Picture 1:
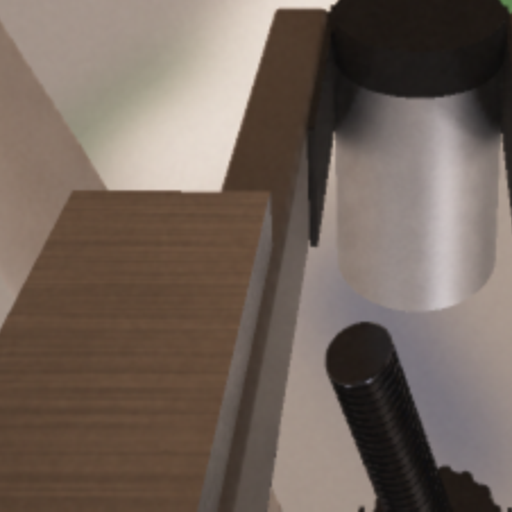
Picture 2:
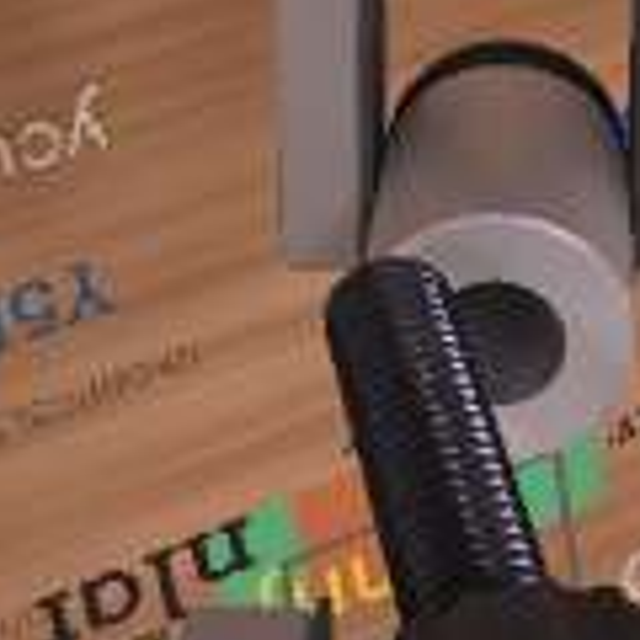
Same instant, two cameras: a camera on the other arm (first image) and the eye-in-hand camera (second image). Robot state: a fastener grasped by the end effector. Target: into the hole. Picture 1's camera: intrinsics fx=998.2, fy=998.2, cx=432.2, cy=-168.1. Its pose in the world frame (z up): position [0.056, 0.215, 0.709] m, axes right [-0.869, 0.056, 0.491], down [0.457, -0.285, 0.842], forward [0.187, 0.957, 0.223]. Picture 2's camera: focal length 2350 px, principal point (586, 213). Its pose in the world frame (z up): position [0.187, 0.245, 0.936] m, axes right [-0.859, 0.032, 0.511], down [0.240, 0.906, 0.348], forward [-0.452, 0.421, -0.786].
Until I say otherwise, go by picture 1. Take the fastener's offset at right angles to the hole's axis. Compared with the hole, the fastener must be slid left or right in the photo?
Right

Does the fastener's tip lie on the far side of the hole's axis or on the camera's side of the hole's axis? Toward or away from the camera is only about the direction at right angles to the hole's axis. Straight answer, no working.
camera's side

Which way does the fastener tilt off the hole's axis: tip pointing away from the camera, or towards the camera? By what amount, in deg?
towards, 8°

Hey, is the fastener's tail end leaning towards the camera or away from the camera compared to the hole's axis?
away

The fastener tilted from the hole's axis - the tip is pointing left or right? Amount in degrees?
left, 14°

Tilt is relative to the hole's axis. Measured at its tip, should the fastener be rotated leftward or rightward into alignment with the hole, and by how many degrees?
Rightward, 14°
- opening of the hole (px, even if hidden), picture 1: (416, 254)
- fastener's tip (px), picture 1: (358, 350)
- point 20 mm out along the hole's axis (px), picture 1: (415, 368)
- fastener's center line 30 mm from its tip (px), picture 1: (408, 486)
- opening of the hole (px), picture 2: (495, 344)
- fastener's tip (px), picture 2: (387, 308)
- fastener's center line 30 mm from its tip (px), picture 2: (468, 575)
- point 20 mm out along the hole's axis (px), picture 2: (487, 476)
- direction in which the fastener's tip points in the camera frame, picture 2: [-0.24, -0.54, 0.81]
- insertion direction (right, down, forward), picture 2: [-0.01, -0.42, 0.91]
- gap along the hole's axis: 9.3 mm
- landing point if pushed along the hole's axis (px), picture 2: (395, 253)
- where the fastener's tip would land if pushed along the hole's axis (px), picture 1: (357, 294)

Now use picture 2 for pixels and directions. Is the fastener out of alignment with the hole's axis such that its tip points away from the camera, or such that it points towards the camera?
towards

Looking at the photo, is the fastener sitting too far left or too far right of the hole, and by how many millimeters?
Too far left, 8.5 mm

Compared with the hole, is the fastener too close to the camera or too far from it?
Too close

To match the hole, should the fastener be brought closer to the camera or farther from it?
Farther
